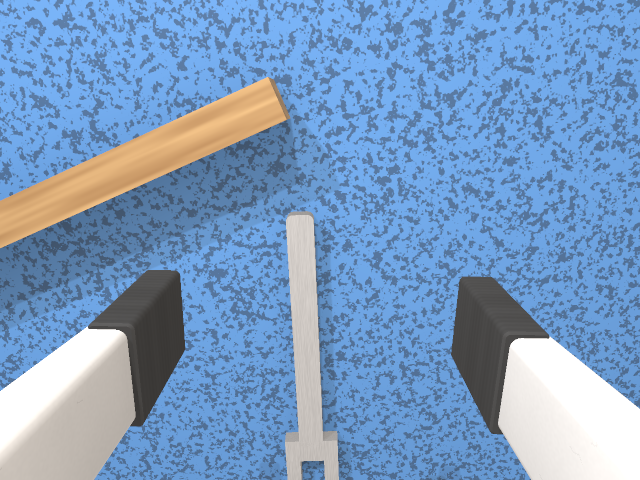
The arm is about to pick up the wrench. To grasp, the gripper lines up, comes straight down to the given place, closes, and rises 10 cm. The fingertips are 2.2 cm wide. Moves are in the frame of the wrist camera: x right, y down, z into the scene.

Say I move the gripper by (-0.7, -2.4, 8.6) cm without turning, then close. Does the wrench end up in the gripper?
No.

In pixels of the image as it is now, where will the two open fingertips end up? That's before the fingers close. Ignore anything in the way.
(223, 232) and (387, 236)

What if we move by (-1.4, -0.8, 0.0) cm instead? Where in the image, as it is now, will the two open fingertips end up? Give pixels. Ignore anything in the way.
(132, 285) and (404, 291)

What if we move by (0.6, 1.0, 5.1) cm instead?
(236, 318) and (432, 322)

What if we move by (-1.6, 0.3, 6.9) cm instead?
(194, 293) and (371, 296)

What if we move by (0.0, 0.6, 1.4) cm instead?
(196, 325) and (441, 330)

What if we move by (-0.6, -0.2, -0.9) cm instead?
(150, 311) and (442, 317)
